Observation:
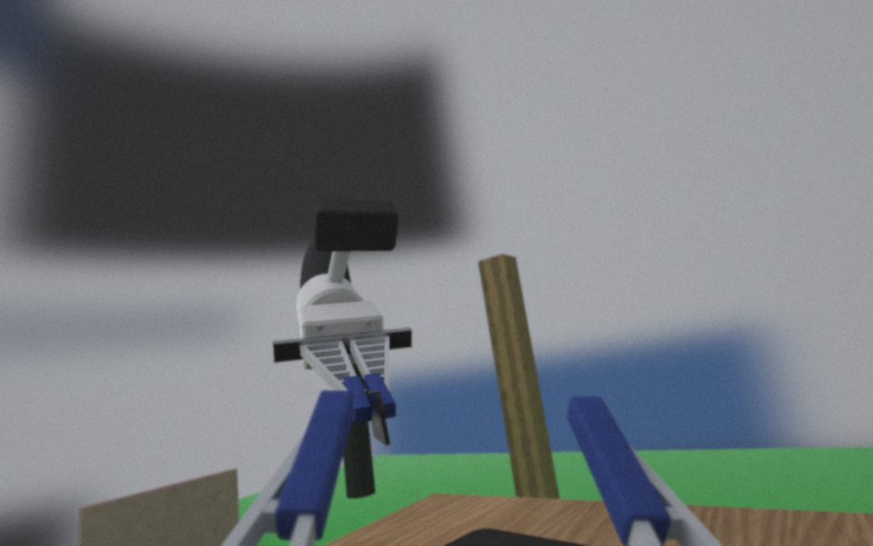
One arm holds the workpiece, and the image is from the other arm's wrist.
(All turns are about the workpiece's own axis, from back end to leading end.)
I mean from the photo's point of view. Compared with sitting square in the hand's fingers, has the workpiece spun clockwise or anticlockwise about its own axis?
anticlockwise

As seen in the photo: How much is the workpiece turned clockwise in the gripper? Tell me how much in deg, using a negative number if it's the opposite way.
-6

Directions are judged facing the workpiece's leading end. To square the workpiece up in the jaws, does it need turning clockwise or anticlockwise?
clockwise

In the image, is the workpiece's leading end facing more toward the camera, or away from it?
toward
